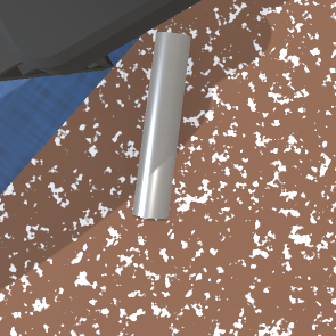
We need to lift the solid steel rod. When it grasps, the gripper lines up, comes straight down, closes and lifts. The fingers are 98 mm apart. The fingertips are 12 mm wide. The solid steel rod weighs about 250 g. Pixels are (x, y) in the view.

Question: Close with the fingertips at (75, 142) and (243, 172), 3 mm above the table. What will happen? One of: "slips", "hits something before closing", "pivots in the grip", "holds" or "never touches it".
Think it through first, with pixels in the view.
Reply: Way in: clear.
The fingers overlap it by 17 mm from their tips.
Width at the pads: 20 mm
Once gripped, the pads press on it head-on.
Weight: about 250 g
Center of mass: (162, 124), 19 mm horizontally from the middle of where it's gripped
The pads can hold that.
Answer: holds
